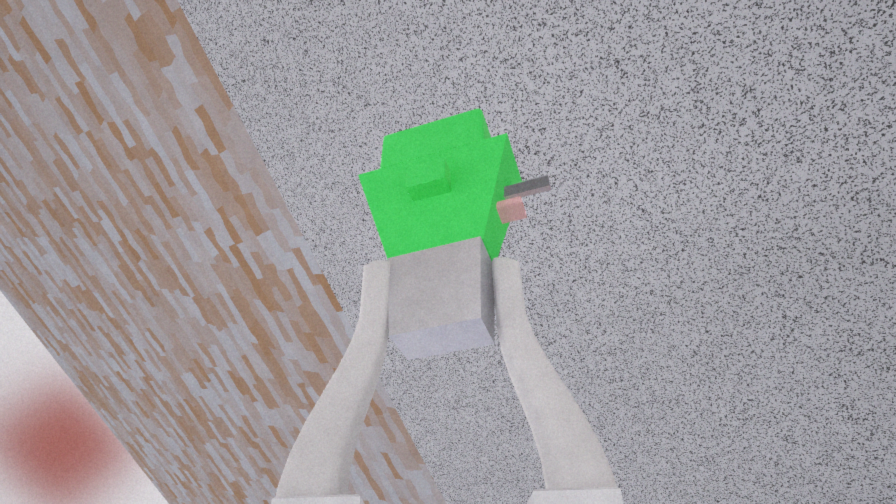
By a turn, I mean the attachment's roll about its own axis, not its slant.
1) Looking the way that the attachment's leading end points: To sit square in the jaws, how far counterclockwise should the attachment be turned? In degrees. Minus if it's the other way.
-18.4
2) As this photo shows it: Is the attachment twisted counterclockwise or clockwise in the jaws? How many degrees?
18.4° counterclockwise
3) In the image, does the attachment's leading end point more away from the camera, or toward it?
away
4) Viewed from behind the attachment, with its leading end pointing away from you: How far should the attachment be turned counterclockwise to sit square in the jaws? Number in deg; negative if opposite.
-18.4
